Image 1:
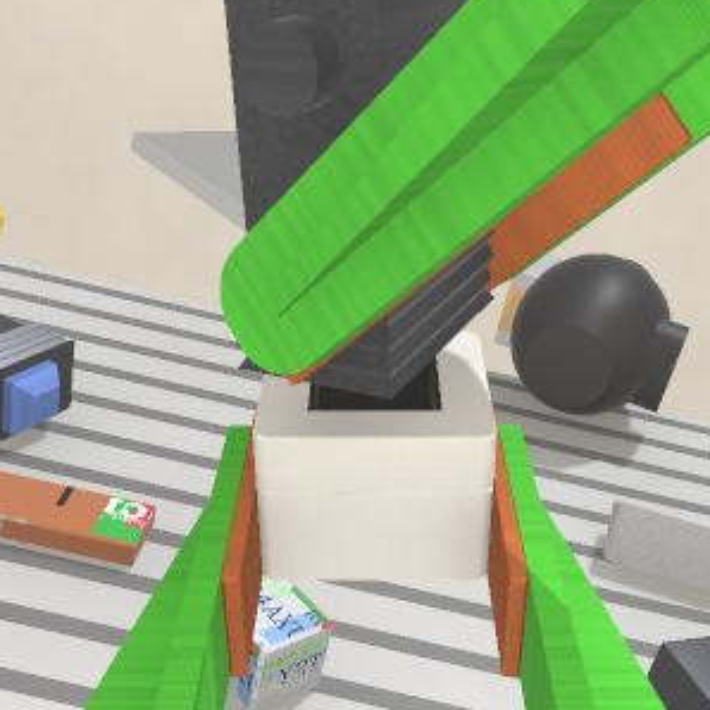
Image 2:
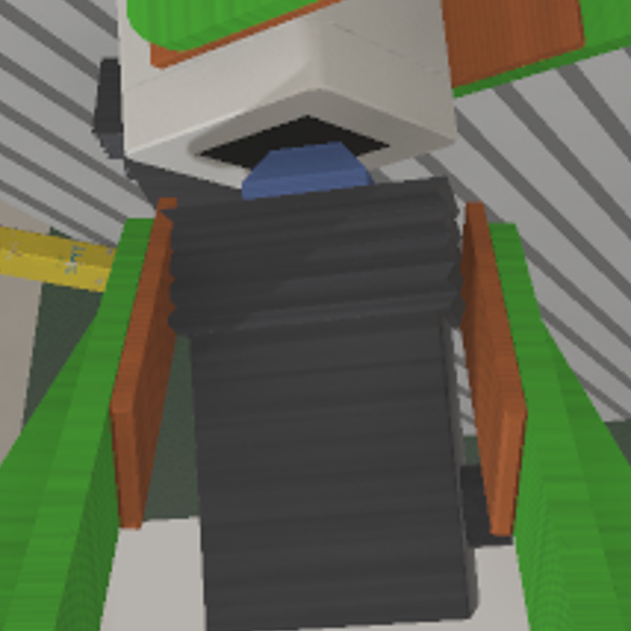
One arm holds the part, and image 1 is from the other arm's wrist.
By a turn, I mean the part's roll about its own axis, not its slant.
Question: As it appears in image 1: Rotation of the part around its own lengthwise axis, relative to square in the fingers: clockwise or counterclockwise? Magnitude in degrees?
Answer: counterclockwise, 10°
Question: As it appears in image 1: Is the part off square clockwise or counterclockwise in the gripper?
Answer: counterclockwise
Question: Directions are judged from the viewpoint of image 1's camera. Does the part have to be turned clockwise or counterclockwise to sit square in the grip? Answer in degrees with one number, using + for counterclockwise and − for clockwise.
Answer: -10
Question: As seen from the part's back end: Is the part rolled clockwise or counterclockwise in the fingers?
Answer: counterclockwise
